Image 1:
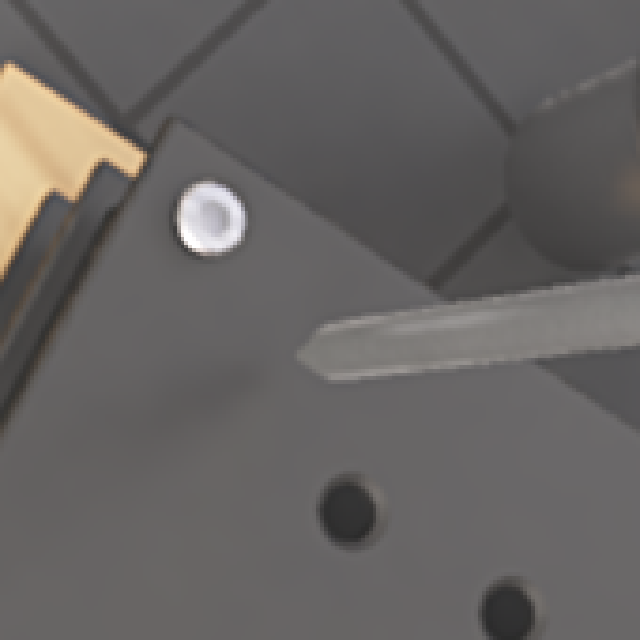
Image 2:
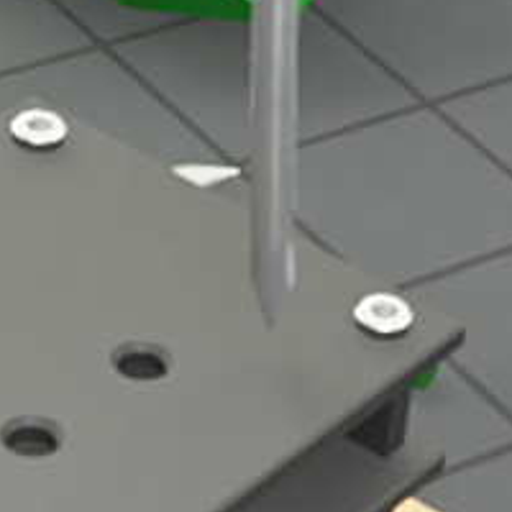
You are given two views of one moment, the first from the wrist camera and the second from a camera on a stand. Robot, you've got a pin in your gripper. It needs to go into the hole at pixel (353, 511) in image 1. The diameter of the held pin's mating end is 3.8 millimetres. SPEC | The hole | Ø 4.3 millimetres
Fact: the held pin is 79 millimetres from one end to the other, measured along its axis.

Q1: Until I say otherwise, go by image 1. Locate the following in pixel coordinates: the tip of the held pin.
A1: (299, 356)
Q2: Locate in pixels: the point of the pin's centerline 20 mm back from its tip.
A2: (431, 338)
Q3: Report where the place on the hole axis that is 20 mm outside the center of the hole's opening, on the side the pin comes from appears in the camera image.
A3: (478, 483)
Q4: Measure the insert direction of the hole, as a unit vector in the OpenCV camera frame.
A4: [-0.39, 0.00, 0.92]
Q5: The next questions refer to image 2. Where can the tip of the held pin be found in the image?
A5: (271, 328)
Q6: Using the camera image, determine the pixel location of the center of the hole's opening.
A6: (142, 360)
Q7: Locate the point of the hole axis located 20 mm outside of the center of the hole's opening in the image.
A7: (159, 173)
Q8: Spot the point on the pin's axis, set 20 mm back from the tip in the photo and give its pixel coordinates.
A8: (273, 144)
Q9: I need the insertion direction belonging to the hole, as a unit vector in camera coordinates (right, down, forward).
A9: [-0.13, 0.82, 0.56]
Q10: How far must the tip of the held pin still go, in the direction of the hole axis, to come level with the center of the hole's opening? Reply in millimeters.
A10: 2.1 mm
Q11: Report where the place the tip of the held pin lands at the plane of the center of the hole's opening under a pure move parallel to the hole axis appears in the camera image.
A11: (269, 347)
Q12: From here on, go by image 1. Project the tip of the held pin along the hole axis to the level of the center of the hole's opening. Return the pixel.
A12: (288, 360)
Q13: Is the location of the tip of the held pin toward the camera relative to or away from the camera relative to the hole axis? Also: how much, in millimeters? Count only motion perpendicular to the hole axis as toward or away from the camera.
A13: 1.6 mm toward
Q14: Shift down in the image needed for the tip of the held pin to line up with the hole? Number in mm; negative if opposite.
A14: +11.5
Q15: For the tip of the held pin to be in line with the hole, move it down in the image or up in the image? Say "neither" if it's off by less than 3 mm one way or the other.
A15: down
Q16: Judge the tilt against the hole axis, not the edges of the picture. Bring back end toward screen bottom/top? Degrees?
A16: Toward screen top, 5°
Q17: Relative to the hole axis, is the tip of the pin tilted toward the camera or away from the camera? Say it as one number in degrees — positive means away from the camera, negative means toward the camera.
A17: 0
